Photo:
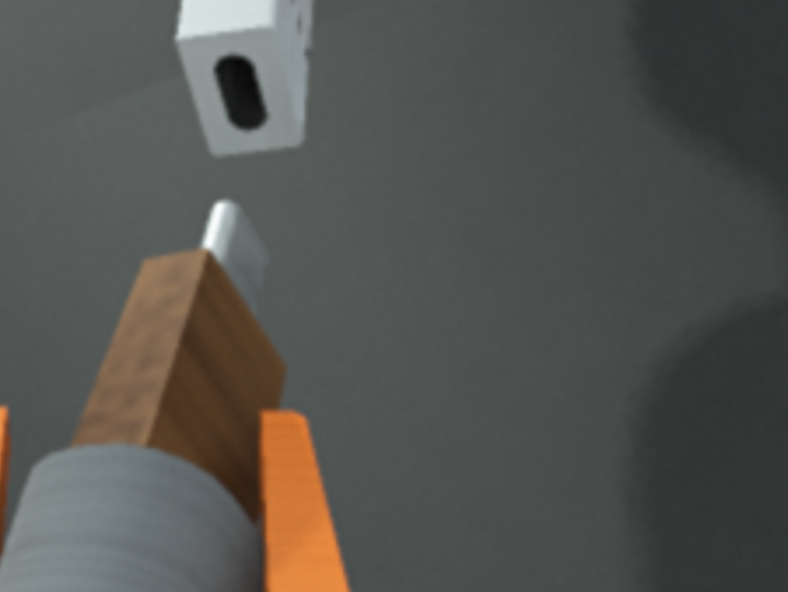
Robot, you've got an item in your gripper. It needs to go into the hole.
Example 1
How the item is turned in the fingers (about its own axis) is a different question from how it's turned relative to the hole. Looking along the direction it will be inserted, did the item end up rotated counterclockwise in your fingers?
Yes
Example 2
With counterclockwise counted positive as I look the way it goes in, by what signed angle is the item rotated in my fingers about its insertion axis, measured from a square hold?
28°
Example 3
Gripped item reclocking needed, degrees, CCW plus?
-28°
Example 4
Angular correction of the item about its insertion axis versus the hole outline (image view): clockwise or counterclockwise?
clockwise
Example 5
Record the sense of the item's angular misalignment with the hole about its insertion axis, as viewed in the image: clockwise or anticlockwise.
anticlockwise
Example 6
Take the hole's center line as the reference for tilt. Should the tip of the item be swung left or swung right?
It should be swung left.
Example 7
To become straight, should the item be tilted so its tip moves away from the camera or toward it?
It should be tilted so its tip moves away from the camera.
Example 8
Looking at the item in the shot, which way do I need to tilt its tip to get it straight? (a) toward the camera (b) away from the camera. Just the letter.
b
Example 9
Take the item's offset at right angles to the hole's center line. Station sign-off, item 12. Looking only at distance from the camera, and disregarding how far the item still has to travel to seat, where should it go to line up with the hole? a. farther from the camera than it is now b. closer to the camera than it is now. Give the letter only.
b
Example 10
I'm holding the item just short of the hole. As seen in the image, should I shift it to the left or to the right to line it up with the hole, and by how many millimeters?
To the left, 1.3 mm
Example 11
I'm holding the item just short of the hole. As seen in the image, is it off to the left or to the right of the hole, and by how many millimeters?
To the right, 1.3 mm
